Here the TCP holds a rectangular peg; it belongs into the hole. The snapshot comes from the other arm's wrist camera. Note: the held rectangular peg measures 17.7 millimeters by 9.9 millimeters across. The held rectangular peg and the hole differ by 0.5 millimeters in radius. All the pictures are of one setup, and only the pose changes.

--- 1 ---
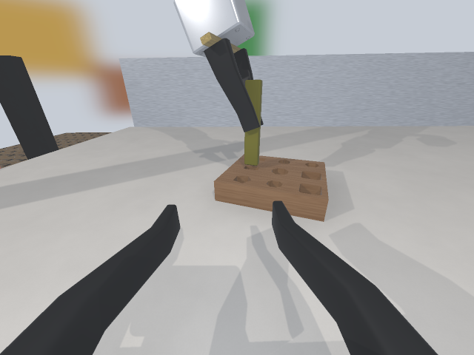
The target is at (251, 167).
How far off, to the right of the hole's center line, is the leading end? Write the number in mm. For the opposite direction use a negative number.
0.0

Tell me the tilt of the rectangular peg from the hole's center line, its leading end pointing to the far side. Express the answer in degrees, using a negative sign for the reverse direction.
0.0

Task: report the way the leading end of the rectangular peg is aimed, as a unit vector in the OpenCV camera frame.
[0.01, 0.91, 0.42]

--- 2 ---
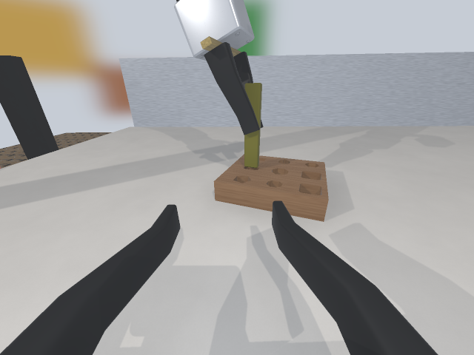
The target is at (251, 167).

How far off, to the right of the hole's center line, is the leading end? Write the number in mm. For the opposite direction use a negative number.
0.0

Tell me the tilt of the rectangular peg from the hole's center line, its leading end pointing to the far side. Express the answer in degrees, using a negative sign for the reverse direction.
0.0

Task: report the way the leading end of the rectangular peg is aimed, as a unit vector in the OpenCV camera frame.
[0.01, 0.91, 0.42]

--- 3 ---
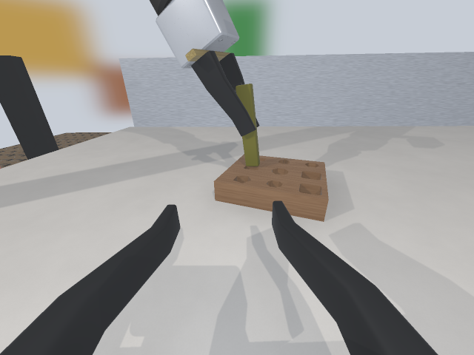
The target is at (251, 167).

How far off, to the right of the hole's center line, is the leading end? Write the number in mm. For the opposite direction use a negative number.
1.9

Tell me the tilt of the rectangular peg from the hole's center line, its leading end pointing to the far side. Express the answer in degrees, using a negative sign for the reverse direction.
3.7

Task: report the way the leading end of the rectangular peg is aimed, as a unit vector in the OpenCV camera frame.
[0.14, 0.88, 0.46]

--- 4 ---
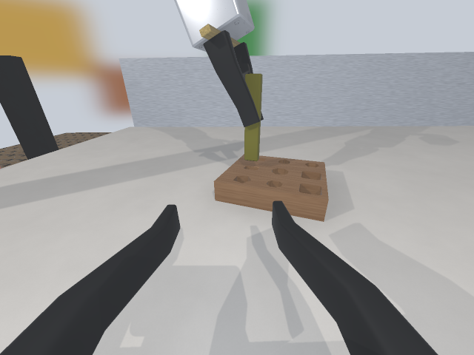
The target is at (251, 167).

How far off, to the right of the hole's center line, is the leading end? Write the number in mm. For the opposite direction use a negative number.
-0.1

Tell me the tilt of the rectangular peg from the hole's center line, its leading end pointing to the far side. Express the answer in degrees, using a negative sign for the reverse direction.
0.1

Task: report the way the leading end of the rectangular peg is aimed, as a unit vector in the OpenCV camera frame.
[0.01, 0.91, 0.42]

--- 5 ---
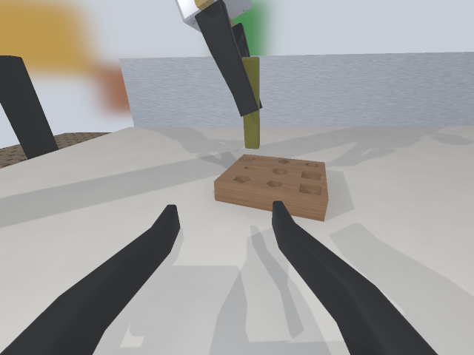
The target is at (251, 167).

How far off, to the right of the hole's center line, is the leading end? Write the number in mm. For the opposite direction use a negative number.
0.4

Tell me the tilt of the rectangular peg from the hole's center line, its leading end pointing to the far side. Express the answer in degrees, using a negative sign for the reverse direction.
17.0

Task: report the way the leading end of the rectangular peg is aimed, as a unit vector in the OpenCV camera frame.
[0.08, 0.75, 0.66]

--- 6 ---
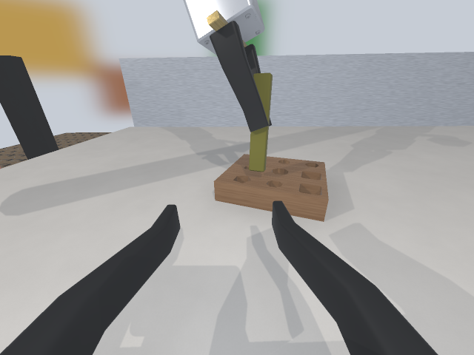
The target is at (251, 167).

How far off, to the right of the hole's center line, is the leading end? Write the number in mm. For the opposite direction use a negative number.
6.8

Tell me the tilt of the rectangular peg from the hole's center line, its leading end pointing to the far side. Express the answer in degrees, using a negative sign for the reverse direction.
-7.7

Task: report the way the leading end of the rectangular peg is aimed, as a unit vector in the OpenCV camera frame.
[-0.03, 0.96, 0.29]

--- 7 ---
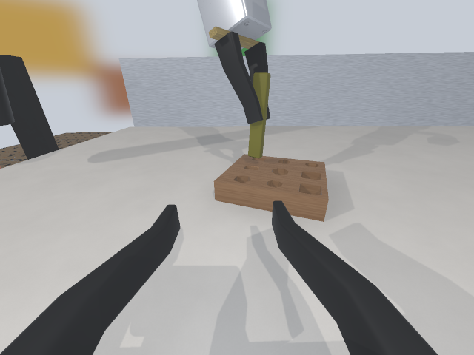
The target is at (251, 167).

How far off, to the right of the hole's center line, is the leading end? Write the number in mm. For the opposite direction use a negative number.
4.2

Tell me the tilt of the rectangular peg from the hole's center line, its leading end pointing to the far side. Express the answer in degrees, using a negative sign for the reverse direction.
0.8

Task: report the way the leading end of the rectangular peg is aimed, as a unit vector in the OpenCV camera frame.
[-0.04, 0.90, 0.43]
